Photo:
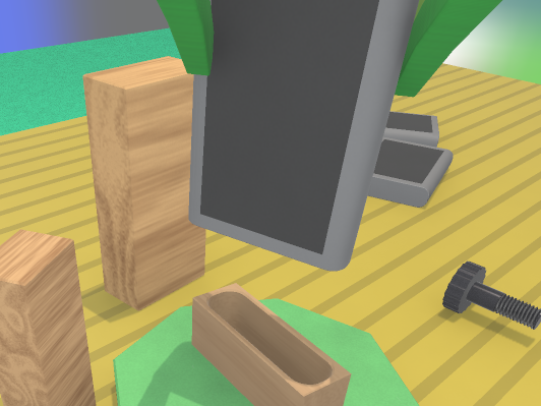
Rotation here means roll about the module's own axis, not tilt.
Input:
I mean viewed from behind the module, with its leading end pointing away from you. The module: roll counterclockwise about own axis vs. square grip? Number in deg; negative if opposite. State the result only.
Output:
-22
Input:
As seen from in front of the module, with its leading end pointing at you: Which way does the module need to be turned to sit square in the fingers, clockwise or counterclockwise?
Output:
clockwise
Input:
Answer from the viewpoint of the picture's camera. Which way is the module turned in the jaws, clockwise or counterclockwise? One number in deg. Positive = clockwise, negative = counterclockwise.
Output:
22
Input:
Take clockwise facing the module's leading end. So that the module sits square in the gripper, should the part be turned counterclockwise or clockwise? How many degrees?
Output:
clockwise, 22 degrees
